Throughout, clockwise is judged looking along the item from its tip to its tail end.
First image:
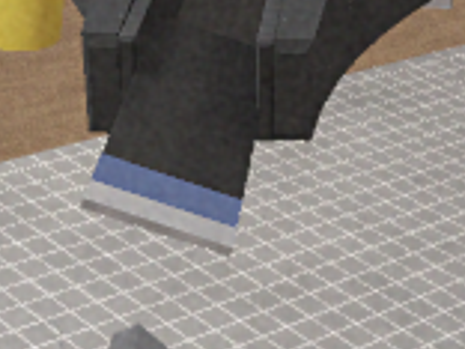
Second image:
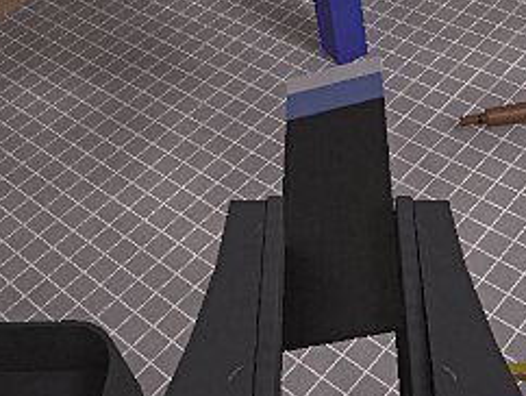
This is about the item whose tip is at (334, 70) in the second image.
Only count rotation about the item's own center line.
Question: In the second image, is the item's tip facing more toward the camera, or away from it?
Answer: Away
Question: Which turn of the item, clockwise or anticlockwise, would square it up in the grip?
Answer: Anticlockwise
